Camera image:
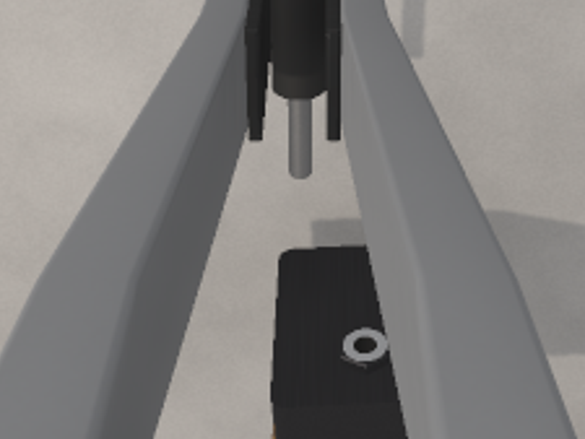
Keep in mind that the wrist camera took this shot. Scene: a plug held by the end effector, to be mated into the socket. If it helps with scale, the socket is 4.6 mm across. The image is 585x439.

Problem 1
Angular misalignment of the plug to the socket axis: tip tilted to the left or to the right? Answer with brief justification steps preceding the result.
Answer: Tip at (300, 174)
30 mm back along its center line: (298, 22)
If it were straight, that would be at (286, 21)
The difference has a component of 12.0 px to the right
At about 6.15 px/mm, that's 12.0 / 6.15 = 2.0 mm
Its back end leans asin(2.0 / 30) = 4° that way, so its tip points to the left
So: left
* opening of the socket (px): (365, 344)
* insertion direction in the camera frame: [0.07, 0.91, 0.40]
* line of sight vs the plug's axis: 54°
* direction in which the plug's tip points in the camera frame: [0.00, 0.91, 0.41]
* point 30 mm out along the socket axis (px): (356, 215)
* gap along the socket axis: 40.6 mm
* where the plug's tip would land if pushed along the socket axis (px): (316, 353)
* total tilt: 4°
